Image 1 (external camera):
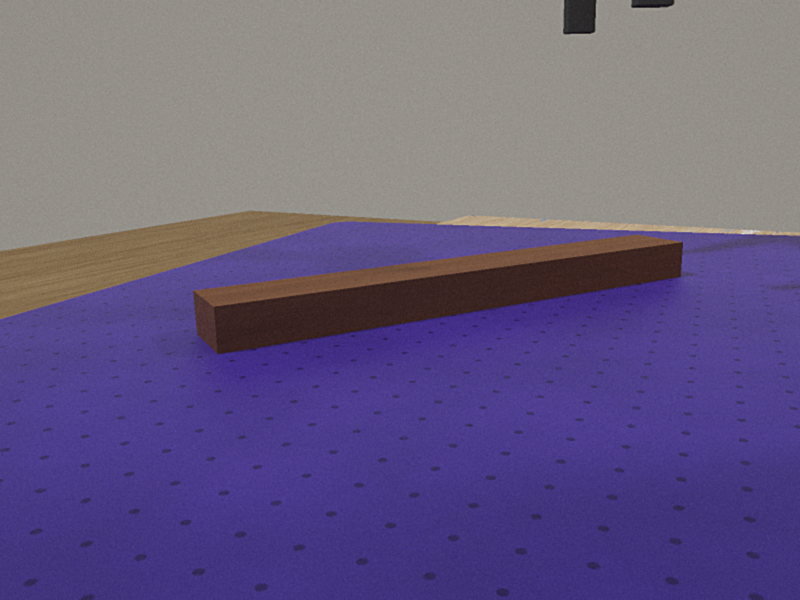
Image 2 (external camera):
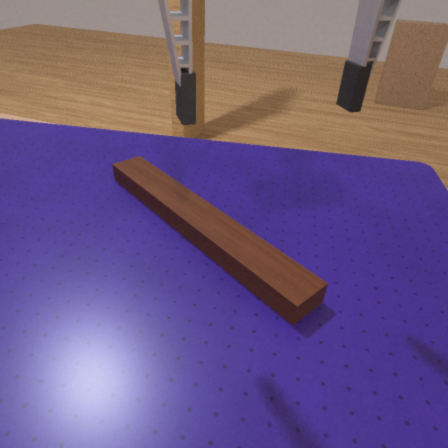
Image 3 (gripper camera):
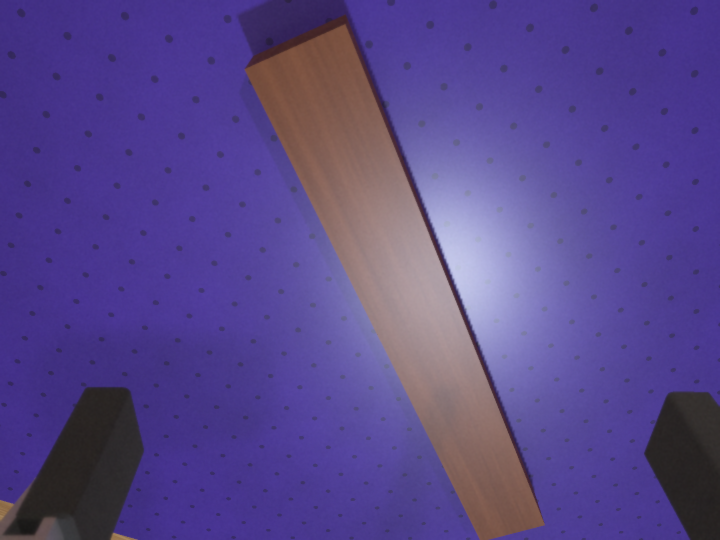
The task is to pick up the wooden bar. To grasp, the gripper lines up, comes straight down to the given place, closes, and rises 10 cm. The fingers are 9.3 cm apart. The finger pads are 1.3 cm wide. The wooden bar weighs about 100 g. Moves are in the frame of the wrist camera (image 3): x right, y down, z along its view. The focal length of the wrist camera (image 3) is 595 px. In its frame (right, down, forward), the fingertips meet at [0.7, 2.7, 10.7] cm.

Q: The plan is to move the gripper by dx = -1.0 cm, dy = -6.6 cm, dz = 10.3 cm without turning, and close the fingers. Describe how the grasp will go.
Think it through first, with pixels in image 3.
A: Open fingertips: [217, 159] and [481, 164]
Their height above the table: 1.1 cm
Way in: clear.
The fingers overlap it by 0.9 cm from their tips.
Width at the pads: 4.3 cm
Once gripped, the pads press on it about 20° from head-on.
Weight: about 100 g
Center of mass: [428, 338], 8.6 cm horizontally from the middle of where it's gripped
That's more twist than the pads can resist.
Answer: It swings in the fingers, since they grip too far from its center of mass.

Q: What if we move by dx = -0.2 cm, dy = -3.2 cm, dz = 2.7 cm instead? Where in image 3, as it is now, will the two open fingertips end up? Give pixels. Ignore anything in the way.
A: [172, 247] and [584, 252]

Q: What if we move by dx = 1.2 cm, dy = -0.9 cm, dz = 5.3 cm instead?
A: [255, 337] and [601, 340]

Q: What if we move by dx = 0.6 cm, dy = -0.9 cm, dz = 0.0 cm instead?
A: [173, 371] and [687, 375]

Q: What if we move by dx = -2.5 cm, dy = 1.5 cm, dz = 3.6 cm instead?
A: [91, 446] and [479, 448]
